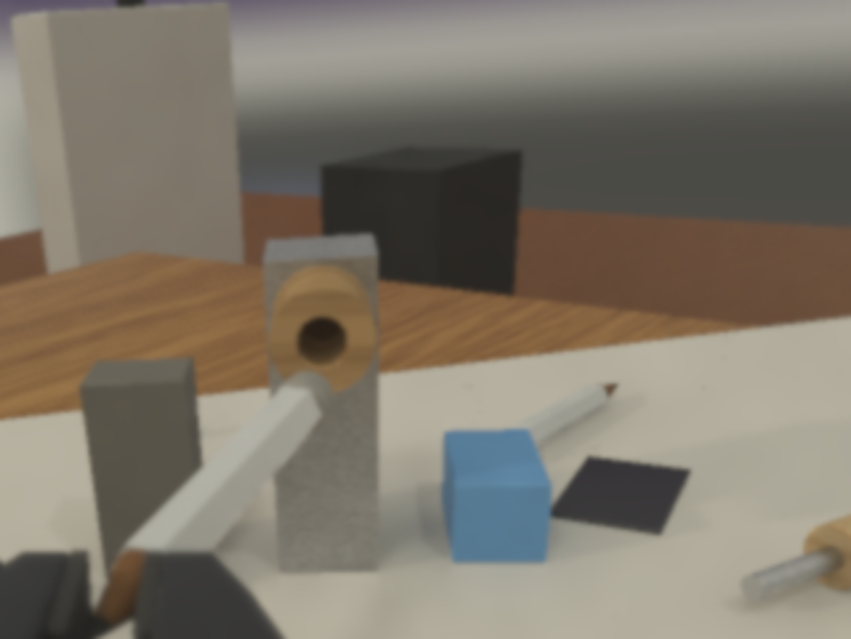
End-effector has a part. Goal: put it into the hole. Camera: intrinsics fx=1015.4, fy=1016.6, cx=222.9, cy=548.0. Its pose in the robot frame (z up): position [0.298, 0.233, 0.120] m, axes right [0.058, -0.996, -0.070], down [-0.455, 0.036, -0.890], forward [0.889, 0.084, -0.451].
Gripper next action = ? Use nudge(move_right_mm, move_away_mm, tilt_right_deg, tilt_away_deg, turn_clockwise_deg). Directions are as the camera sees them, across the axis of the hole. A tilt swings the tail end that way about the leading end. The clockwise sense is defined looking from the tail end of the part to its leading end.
nudge(2.4, -1.1, 17, -1, 0)
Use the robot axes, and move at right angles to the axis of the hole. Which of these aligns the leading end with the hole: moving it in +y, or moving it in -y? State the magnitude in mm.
-y, 2.5 mm
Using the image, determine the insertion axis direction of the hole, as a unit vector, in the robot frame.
[1.00, -0.02, 0.00]
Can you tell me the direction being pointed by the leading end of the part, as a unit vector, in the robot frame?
[0.95, -0.32, 0.01]
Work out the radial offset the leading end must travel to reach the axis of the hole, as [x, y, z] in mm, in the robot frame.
[-0.1, -2.5, 1.0]
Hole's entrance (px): (322, 342)
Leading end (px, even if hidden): (310, 395)
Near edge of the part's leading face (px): (310, 374)
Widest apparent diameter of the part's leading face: 42 px
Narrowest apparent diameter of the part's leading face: 38 px
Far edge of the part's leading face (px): (310, 414)
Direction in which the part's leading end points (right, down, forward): [0.37, -0.45, 0.81]
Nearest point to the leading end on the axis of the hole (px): (323, 389)
